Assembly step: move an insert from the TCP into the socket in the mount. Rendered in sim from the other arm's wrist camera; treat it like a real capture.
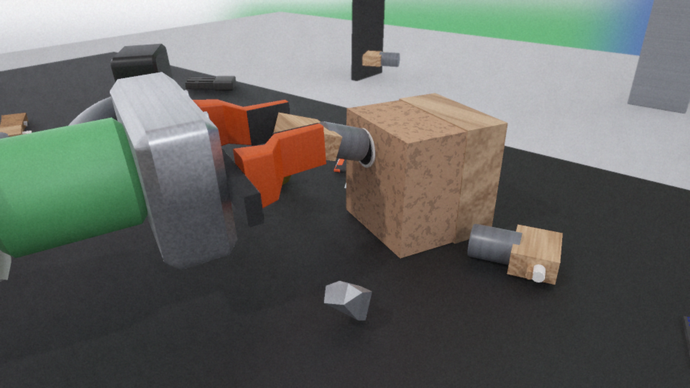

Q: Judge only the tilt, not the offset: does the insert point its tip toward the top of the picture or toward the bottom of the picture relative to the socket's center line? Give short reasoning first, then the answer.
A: Tip at [360, 144]
20 mm back along its center line: [325, 139]
If it were straight, that would be at [324, 151]
The difference has a component of 11.8 px toward the top of the picture
At about 2.1 px/mm, that's 11.8 / 2.1 = 5.6 mm
Its back end leans asin(5.6 / 20) = 16° that way, so its tip points toward the bottom of the picture
So: down
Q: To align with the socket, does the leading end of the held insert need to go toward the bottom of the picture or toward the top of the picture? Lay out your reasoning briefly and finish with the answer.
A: Tip at [360, 144], socket at [363, 148]
Gap along the axis ≈ 3.2 mm
Pushed straight in, it lands at [366, 143]
Its miss has a component of 3.8 px toward the top of the picture
Scale that way ≈ 1.99 px/mm
Offset = 3.8 / 1.99 = 1.9 mm
So: down
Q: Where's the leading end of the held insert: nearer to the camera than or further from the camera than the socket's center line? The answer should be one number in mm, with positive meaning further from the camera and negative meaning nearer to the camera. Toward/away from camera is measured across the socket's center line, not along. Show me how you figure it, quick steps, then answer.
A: Tip at [360, 144], socket at [363, 148]
Gap along the axis ≈ 3.2 mm
Pushed straight in, it lands at [366, 143]
Its miss has a component of 3.7 px nearer to the camera
Scale that way ≈ 0.93 px/mm
Offset = 3.7 / 0.93 = 4.0 mm
So: -4.0
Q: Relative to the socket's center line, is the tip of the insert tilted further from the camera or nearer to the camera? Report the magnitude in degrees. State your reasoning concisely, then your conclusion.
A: Tip at [360, 144]
20 mm back along its center line: [325, 139]
If it were straight, that would be at [324, 151]
The difference has a component of 2.0 px nearer to the camera
At about 0.84 px/mm, that's 2.0 / 0.84 = 2.4 mm
Its back end leans asin(2.4 / 20) = 7° that way, so its tip points further from the camera
So: further, 7°
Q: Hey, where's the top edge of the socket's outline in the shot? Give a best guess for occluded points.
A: [360, 131]
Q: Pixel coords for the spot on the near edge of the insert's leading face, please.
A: [369, 143]
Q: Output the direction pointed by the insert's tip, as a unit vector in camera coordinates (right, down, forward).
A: [0.85, 0.08, 0.53]
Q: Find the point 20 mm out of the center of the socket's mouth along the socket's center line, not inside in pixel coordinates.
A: [327, 155]
